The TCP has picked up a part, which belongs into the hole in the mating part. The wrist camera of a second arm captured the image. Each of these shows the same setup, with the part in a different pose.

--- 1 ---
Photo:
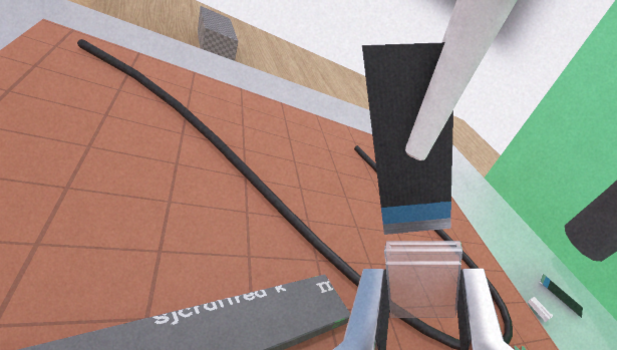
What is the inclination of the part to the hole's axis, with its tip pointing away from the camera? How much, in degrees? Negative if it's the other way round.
-2
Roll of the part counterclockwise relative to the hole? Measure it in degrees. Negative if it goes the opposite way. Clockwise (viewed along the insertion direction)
+8
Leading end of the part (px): [417, 230]
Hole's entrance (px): [423, 245]

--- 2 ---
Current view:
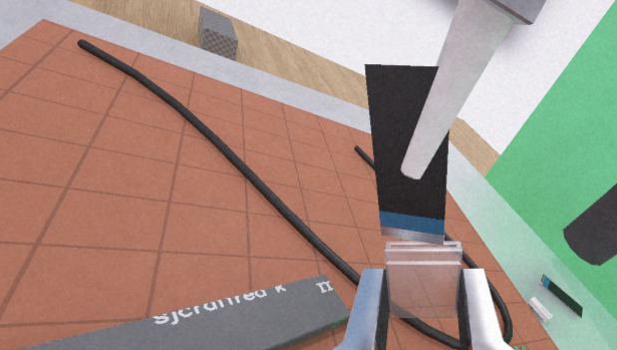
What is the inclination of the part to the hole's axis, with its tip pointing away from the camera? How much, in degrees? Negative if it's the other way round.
0
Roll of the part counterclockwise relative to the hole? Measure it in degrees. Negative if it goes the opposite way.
-15
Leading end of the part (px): [411, 239]
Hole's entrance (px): [423, 245]

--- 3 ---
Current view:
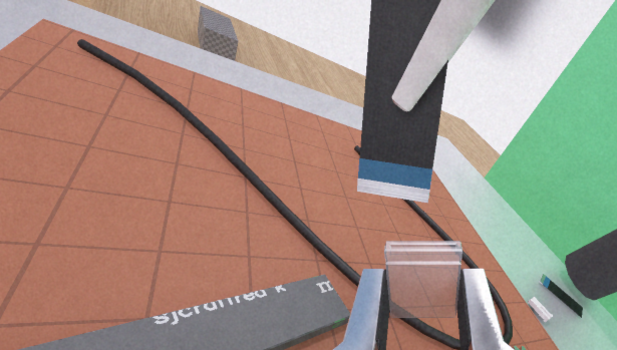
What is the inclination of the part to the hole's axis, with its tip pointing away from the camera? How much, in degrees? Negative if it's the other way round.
-19
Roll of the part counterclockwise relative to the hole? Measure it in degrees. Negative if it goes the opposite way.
-11
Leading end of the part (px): [392, 196]
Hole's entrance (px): [423, 245]
